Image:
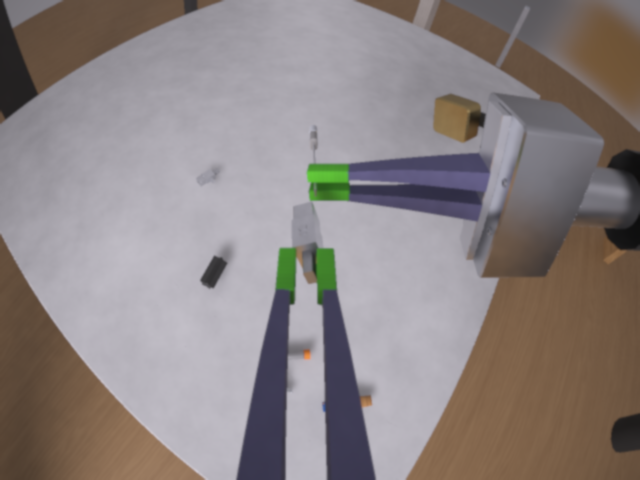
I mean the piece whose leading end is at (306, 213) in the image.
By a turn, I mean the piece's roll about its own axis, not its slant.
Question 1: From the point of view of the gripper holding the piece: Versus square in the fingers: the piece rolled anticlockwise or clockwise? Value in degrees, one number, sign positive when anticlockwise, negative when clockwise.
17.4
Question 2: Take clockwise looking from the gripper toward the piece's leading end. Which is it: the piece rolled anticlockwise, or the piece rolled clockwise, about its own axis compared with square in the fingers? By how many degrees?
17.4 degrees anticlockwise
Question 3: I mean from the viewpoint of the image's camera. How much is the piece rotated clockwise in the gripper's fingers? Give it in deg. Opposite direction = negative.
-17.4
